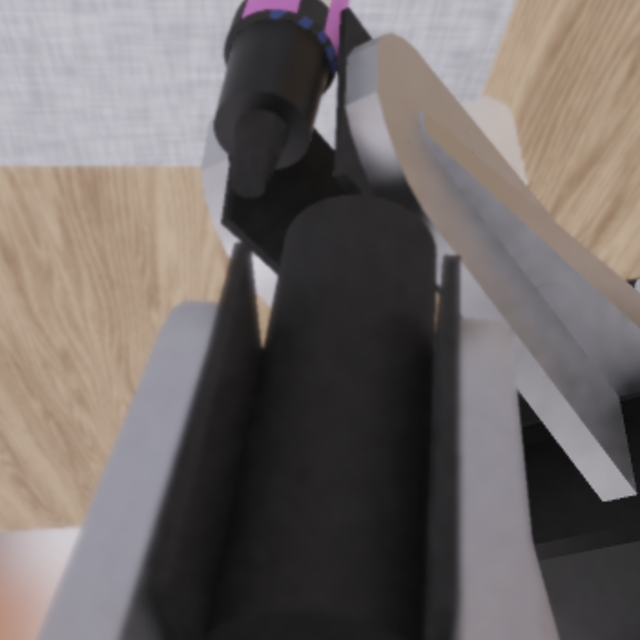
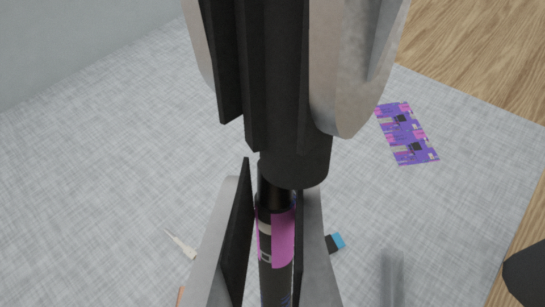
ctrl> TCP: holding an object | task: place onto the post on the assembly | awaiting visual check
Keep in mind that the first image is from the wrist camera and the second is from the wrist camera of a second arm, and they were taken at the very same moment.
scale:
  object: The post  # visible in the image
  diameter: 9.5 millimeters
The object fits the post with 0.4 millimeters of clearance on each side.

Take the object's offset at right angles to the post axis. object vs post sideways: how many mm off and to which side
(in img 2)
4.1 mm, right

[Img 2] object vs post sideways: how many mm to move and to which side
4.1 mm, left

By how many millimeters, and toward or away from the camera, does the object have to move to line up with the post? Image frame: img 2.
10.6 mm away from the camera.

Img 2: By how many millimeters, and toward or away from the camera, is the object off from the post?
10.6 mm toward the camera.

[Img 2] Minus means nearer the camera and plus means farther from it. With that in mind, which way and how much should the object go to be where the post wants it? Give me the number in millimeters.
+10.6 mm
